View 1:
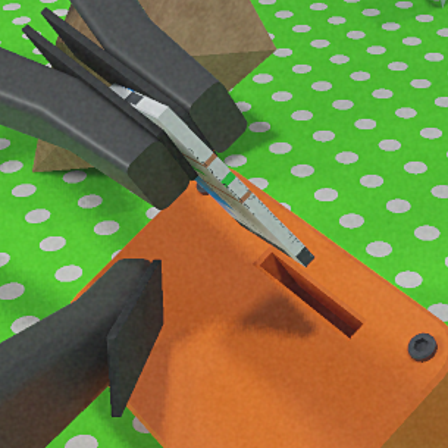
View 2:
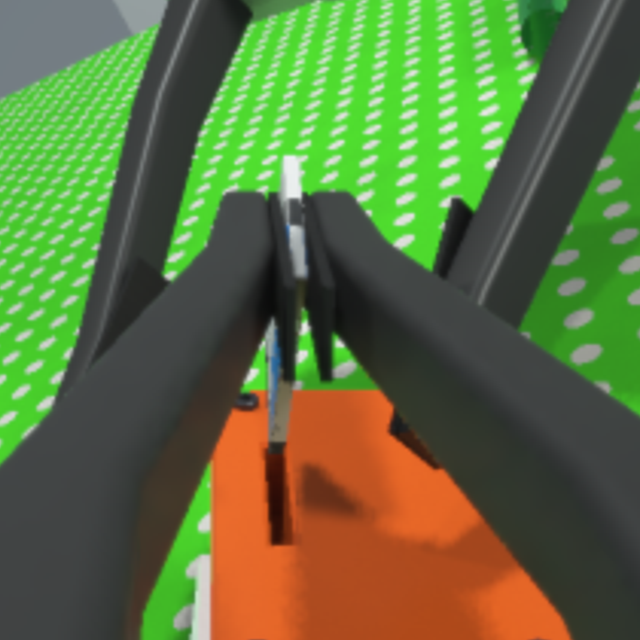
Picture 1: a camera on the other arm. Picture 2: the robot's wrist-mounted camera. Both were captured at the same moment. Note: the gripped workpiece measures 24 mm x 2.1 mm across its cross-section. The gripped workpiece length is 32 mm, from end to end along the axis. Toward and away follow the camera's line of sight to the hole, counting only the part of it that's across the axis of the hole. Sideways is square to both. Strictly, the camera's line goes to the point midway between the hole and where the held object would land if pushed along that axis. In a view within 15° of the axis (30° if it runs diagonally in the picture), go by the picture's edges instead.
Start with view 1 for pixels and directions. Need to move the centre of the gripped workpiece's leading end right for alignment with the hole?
no
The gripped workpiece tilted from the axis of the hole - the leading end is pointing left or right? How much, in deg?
right, 6°
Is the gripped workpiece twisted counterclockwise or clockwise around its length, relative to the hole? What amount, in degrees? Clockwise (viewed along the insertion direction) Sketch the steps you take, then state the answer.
Across its leading end, its midline runs from [272, 246] to [281, 236]
Matched to the hole, that would run from [272, 246] to [281, 236]
So it's rolled about 0°
Final answer: 0°
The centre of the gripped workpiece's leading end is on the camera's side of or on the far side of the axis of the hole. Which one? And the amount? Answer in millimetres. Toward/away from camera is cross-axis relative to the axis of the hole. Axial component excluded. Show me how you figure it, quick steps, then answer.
View 1: leading end at [277, 241], hole at [307, 291]
View 2: leading end at [274, 387], hole at [278, 490]
Let g be the gap along the axis, d the offset away from view 1's camera, and s the offset to the right in view 1
s ≈ 1.2 mm
In view 1 it looks 9.0 mm out along the axis: 0.64 g + 0.77 d = 9.0
In view 2 it looks 14.0 mm out along the axis: 0.84 g - 0.54 d + 0.06 s = 14.0
Solving: g = 15.7 mm, d = -1.4 mm
Final answer: camera's side, 1.4 mm
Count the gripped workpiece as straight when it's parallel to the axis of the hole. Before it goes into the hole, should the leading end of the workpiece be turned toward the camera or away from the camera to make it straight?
away
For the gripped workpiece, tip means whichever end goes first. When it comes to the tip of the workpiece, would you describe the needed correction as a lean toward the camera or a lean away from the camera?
Away
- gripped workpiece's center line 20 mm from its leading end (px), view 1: [191, 155]
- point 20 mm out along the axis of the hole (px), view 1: [254, 225]
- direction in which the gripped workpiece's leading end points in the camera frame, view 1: [0.59, 0.62, 0.52]
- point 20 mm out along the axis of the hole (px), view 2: [281, 365]
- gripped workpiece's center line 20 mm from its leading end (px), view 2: [286, 283]
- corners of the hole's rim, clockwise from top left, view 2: [263, 444], [284, 444], [295, 543], [270, 543]
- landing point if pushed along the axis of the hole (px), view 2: [271, 483]
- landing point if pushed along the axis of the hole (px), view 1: [317, 291]
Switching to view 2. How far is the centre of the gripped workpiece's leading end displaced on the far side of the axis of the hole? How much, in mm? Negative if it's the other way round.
1.6
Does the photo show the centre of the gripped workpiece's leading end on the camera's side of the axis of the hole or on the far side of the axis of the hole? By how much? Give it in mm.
far side, 1.6 mm
